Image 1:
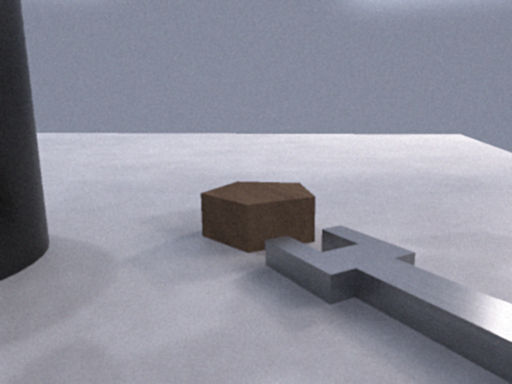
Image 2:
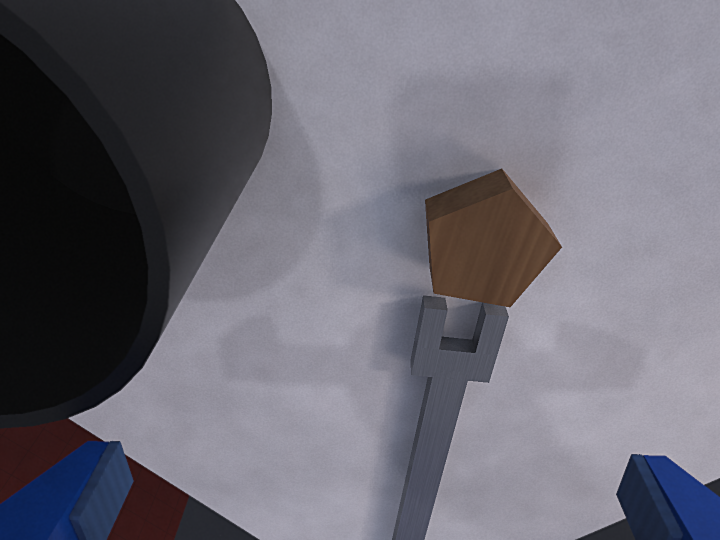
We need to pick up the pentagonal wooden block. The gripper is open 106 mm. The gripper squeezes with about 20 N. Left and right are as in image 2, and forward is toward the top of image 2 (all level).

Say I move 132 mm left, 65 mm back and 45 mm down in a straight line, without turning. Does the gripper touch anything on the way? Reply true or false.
false
